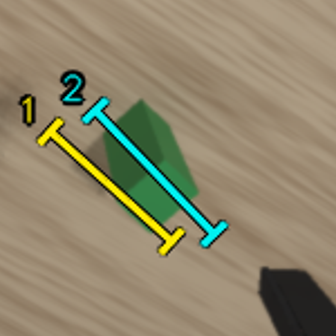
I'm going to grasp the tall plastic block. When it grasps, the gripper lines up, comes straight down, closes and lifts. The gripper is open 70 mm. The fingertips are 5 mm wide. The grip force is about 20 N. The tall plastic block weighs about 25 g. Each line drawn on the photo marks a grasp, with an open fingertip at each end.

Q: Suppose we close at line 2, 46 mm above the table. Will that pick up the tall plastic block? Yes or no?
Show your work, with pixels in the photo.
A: Open fingertips: (95, 110) and (214, 234)
Way in: clear.
The fingers overlap it by 18 mm from their tips.
Width at the pads: 18 mm
Once gripped, the pads press on it head-on.
Weight: about 25 g
Center of mass: (145, 159), 2 mm horizontally from the middle of where it's gripped
The pads can hold that.
Answer: Yes
